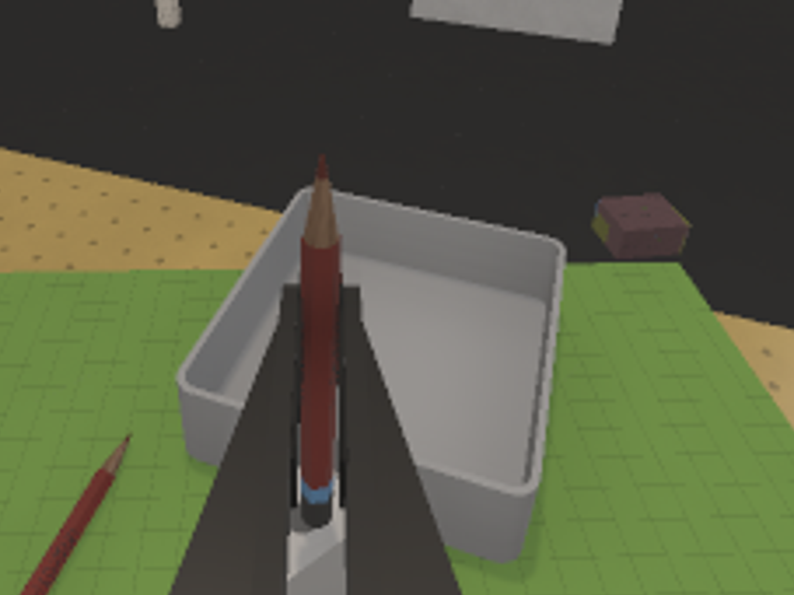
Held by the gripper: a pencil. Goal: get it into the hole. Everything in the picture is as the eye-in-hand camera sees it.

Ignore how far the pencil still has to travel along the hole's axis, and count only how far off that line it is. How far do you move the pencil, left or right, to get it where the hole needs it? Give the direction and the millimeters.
3.3 mm left

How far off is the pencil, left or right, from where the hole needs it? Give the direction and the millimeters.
3.3 mm right

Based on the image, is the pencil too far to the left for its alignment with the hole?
No

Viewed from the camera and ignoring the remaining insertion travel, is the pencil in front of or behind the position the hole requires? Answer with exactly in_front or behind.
in_front

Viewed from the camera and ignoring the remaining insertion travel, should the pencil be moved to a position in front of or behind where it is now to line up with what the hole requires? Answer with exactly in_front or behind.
behind
